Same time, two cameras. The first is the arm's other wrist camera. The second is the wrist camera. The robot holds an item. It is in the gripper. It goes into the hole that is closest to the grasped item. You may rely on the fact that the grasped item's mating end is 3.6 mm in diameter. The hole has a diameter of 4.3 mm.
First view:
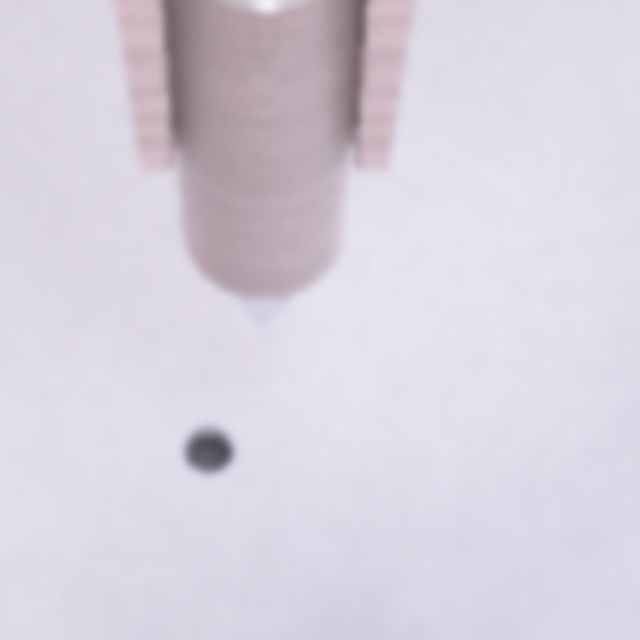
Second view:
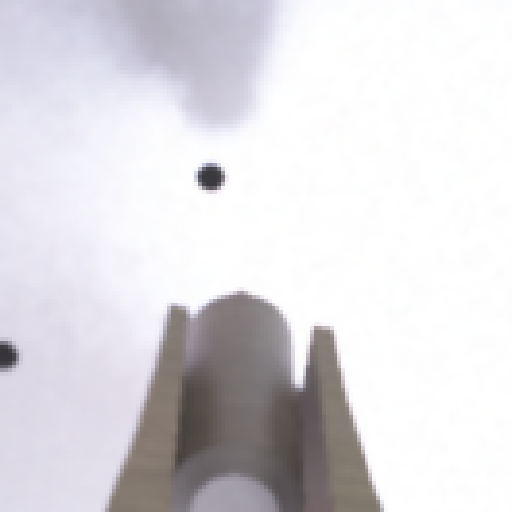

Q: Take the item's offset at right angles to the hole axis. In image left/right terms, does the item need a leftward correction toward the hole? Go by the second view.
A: Yes
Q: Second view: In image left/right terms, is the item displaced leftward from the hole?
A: No
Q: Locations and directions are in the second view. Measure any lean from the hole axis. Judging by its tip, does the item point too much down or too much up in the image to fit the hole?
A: up
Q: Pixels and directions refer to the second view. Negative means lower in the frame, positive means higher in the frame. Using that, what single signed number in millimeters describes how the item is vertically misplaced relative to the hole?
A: -4.6 mm
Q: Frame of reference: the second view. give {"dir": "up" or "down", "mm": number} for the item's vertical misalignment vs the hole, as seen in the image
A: {"dir": "down", "mm": 4.6}
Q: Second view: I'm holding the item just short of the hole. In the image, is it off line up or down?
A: down
